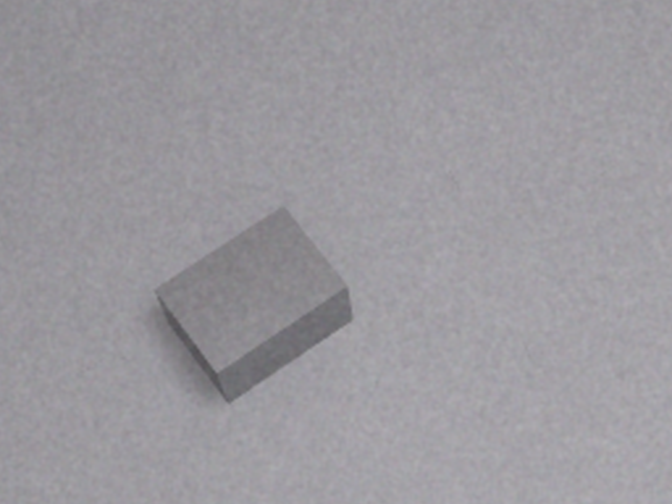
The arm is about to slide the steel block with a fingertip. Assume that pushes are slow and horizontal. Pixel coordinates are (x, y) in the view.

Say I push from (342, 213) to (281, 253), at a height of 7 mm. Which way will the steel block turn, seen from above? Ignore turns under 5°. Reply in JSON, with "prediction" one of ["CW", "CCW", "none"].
{"prediction": "CCW"}
